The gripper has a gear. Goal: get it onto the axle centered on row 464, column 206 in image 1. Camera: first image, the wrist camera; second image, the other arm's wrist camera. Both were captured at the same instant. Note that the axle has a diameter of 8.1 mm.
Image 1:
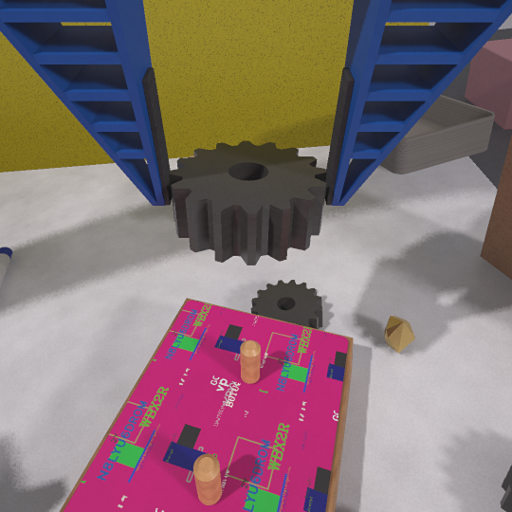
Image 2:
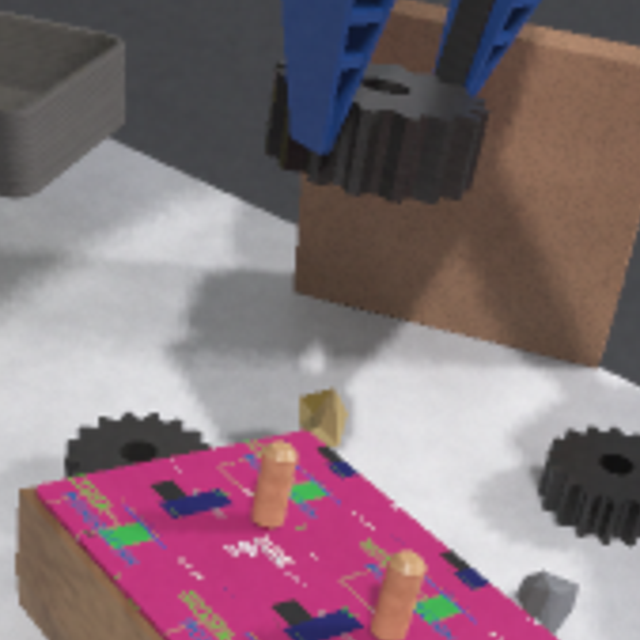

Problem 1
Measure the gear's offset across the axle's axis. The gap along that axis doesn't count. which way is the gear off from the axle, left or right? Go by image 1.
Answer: right

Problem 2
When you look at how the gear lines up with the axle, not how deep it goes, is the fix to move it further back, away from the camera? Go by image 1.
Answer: No

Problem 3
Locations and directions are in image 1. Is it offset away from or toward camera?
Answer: Away

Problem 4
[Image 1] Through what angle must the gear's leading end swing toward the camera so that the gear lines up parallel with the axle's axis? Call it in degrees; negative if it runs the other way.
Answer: -1.7

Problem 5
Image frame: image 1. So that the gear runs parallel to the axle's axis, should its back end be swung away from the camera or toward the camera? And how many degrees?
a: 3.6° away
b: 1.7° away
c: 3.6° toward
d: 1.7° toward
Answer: d

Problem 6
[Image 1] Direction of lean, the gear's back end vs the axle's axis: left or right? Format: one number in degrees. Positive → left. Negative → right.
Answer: -0.5
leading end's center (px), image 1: x=248, y=218
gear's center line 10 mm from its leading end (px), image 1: x=248, y=186
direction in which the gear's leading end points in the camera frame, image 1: [-0.01, 0.82, 0.57]
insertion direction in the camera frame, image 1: [0.00, 0.80, 0.60]
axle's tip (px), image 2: x=409, y=557
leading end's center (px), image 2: x=368, y=166
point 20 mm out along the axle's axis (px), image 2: x=433, y=475
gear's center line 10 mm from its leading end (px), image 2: x=378, y=111
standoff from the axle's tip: 66 mm
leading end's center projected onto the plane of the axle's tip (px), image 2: x=305, y=462
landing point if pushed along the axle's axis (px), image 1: x=247, y=362
